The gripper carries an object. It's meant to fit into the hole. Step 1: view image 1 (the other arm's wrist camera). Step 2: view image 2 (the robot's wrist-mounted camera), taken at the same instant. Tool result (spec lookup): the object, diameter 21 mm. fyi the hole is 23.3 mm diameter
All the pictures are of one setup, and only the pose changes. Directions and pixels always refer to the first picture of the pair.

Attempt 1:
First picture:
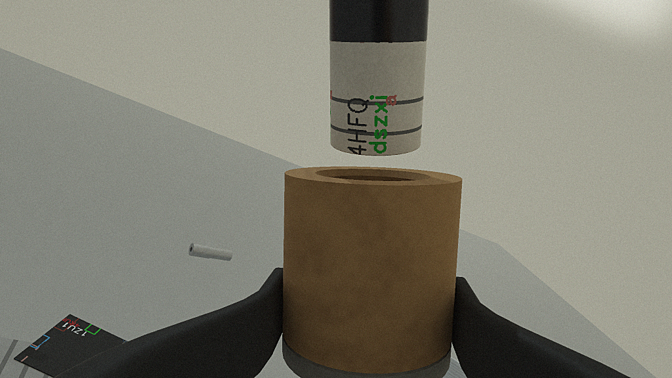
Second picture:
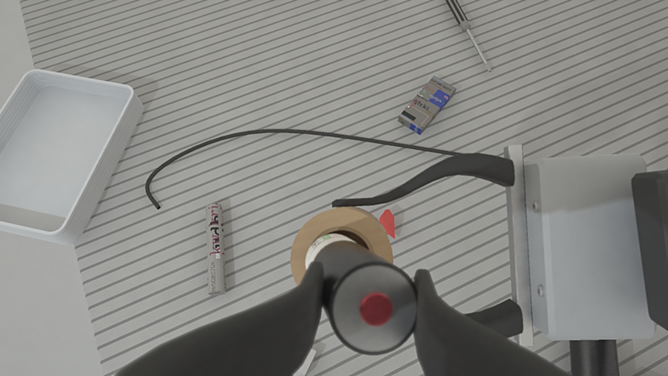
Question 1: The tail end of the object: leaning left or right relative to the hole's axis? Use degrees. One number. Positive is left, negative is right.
+1
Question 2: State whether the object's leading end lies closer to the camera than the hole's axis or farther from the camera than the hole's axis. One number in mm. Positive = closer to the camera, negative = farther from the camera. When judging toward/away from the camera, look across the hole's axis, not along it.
-2
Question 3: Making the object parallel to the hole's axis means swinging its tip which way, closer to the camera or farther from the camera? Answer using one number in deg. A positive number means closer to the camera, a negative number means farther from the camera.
+13
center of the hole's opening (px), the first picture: (372, 174)
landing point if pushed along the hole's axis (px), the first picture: (374, 173)
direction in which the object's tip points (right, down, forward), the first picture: [0.00, 0.94, 0.35]

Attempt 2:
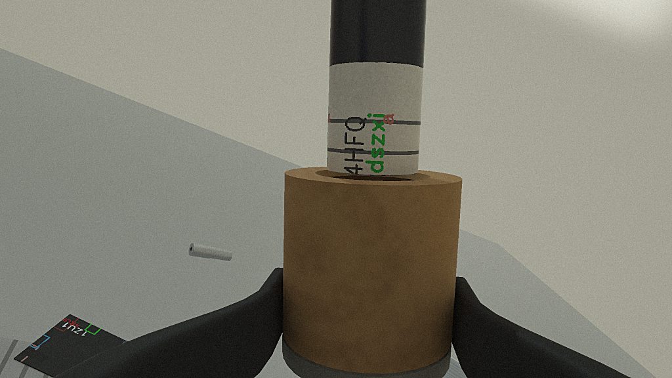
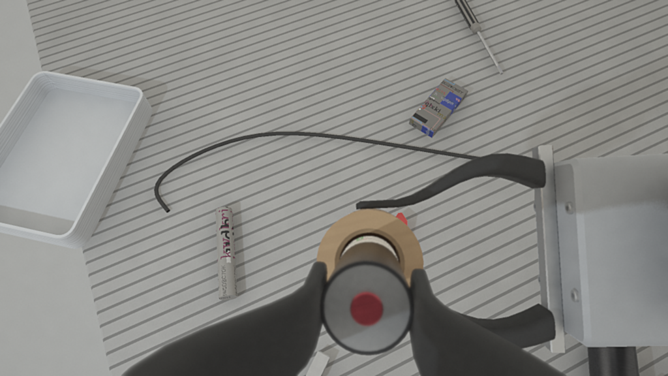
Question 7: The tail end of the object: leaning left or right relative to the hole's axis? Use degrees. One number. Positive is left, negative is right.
0
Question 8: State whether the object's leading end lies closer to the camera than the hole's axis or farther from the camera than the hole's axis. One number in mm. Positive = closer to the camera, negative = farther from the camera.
0
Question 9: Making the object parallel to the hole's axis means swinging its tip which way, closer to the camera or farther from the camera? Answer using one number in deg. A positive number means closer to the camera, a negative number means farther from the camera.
0
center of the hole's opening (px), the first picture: (372, 174)
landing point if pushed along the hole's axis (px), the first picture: (371, 174)
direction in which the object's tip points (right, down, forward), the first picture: [-0.03, 0.99, 0.14]

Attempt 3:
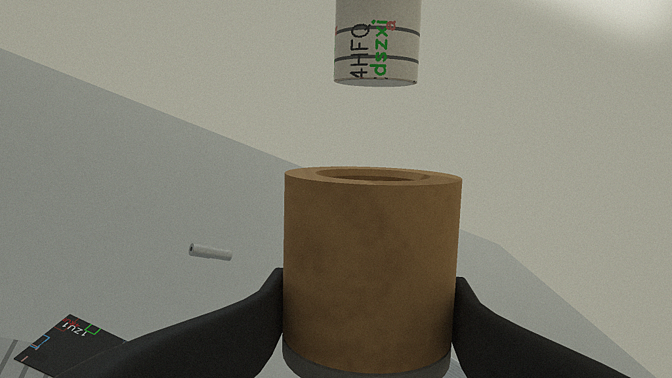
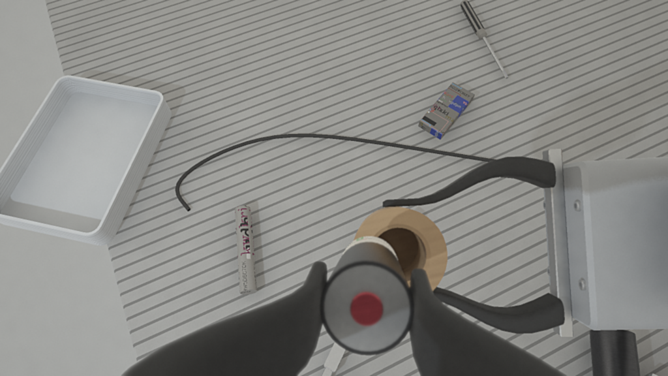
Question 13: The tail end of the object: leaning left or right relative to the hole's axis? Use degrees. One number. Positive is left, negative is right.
0
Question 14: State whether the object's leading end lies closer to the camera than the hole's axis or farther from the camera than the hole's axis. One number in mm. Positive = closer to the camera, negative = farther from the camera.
-12
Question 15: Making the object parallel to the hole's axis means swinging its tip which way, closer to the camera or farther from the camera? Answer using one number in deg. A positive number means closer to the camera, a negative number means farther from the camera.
0
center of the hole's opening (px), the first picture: (372, 174)
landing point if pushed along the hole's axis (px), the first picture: (371, 169)
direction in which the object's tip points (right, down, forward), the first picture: [-0.03, 0.99, 0.13]

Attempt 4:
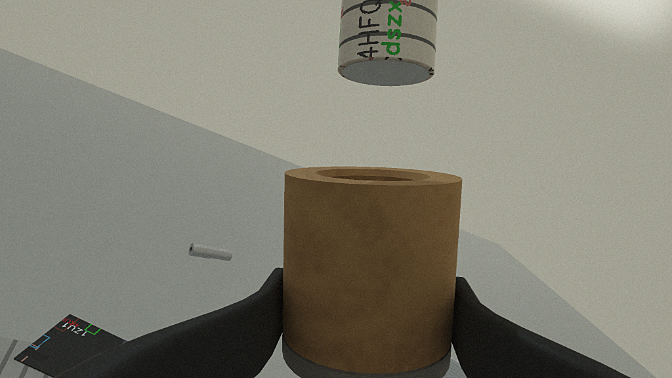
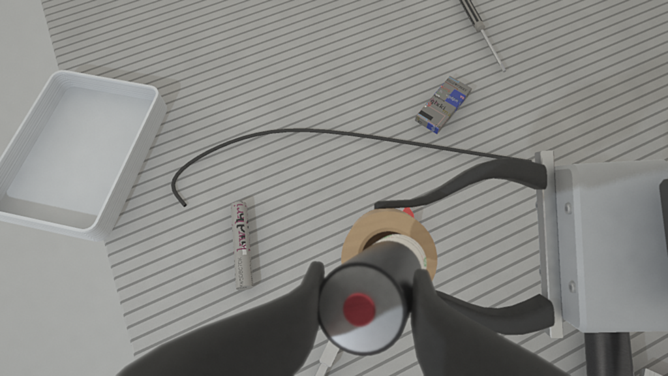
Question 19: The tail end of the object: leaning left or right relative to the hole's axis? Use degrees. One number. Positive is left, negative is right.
-1
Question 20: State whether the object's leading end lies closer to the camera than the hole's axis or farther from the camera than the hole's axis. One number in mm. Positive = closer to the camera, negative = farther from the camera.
+3
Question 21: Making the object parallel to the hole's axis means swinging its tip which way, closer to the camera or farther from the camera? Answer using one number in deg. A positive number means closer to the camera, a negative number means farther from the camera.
-10
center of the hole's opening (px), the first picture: (372, 174)
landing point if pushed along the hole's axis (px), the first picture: (381, 175)
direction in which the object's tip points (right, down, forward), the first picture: [-0.06, 1.00, -0.04]

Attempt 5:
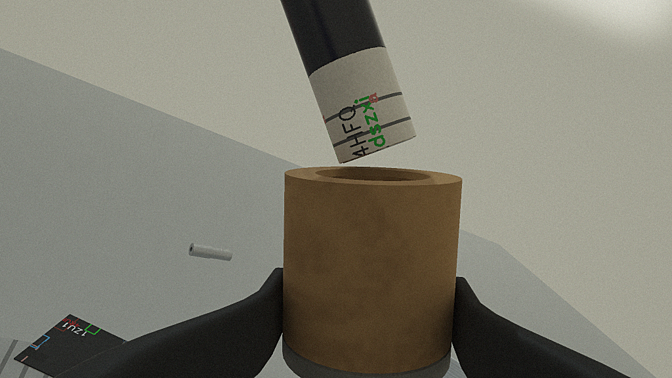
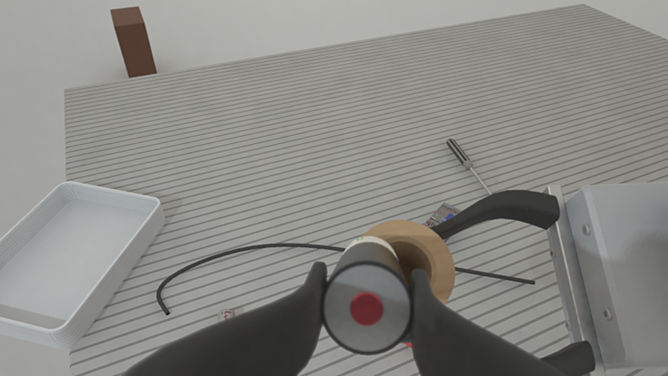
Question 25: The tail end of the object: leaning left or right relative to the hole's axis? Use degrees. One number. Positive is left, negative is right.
+22
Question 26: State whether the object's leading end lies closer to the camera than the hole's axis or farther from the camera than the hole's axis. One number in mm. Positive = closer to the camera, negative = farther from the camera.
-12
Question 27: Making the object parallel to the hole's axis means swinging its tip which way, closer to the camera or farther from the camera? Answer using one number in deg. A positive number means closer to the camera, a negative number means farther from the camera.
-2
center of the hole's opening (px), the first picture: (372, 174)
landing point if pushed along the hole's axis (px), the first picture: (377, 169)
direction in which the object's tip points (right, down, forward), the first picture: [0.34, 0.94, 0.06]

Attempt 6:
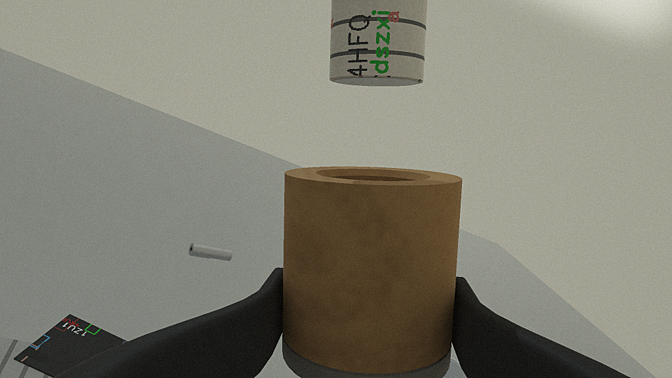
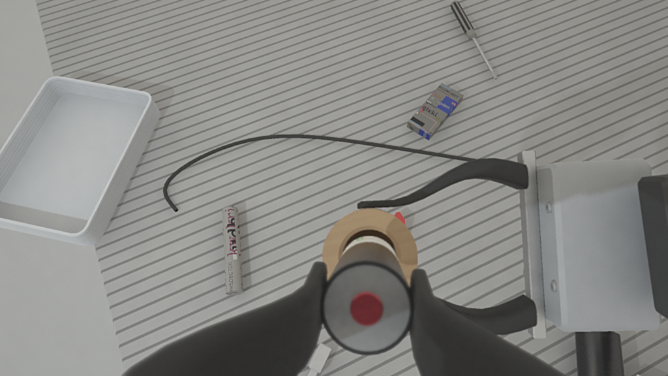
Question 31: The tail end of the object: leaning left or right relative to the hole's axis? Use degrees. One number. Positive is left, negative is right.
0
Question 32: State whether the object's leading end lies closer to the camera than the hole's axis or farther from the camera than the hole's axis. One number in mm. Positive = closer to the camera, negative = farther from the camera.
0
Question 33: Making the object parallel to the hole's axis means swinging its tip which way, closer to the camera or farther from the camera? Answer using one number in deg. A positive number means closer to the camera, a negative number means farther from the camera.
0
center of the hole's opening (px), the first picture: (372, 174)
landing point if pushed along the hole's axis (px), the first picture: (372, 174)
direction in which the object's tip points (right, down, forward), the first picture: [-0.03, 0.99, 0.13]
